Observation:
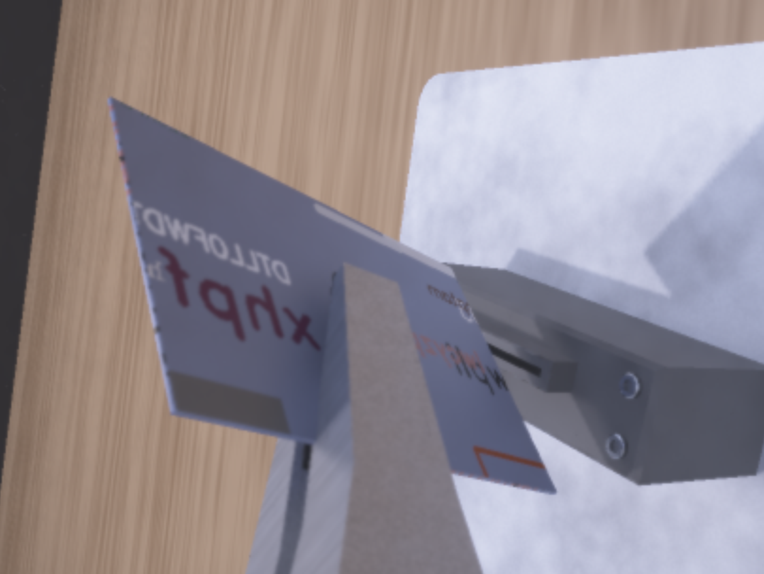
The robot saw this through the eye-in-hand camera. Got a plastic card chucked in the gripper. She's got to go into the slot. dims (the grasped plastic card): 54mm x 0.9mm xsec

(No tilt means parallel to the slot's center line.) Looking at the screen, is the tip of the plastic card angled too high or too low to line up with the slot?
Too low

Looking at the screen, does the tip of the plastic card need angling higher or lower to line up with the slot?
Higher

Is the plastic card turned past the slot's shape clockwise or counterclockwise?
clockwise

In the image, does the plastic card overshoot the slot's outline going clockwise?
Yes.

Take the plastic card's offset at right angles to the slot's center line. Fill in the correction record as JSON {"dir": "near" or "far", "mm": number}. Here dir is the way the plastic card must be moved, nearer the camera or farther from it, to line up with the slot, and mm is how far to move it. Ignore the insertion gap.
{"dir": "far", "mm": 20.7}

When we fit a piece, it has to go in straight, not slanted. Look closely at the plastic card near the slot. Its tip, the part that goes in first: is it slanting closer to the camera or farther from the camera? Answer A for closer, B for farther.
B

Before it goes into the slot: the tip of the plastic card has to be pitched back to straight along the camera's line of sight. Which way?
Toward the lens

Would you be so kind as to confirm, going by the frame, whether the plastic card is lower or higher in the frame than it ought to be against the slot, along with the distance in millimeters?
Lower, 7.5 mm

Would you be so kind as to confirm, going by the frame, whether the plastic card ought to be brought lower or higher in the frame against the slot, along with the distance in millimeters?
Higher, 7.5 mm
